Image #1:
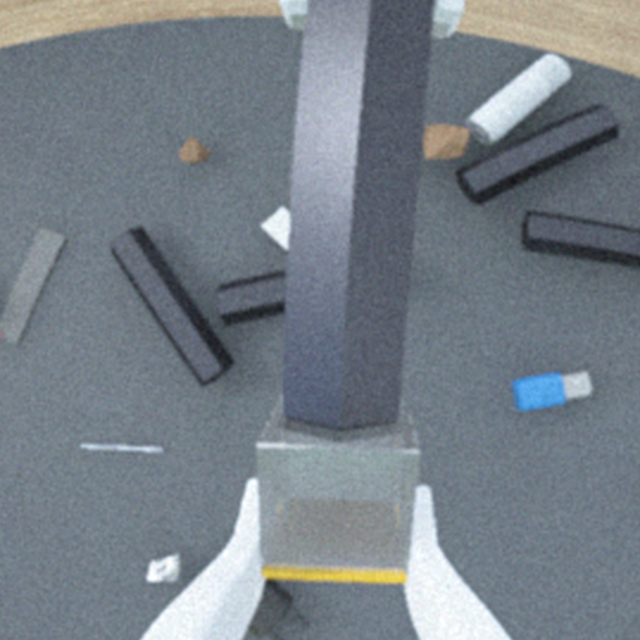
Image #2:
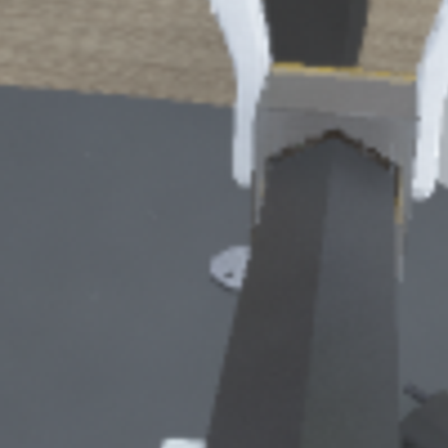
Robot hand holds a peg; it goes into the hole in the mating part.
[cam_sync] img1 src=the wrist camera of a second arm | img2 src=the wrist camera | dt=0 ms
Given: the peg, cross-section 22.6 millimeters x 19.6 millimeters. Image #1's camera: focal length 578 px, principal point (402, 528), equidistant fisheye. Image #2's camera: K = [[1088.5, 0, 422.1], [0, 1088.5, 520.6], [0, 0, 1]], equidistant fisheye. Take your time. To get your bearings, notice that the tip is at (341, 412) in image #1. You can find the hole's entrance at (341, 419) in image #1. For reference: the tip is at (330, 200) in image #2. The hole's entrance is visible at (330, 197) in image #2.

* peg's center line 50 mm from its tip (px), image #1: (359, 128)
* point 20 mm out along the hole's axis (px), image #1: (347, 308)
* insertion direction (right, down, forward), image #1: [-0.08, 0.88, 0.47]
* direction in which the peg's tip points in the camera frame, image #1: [-0.08, 0.88, 0.47]
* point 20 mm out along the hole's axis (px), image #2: (324, 251)
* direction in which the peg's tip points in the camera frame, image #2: [-0.03, -0.65, 0.76]
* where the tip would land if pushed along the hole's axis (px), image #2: (330, 197)
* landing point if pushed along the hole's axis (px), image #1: (341, 419)
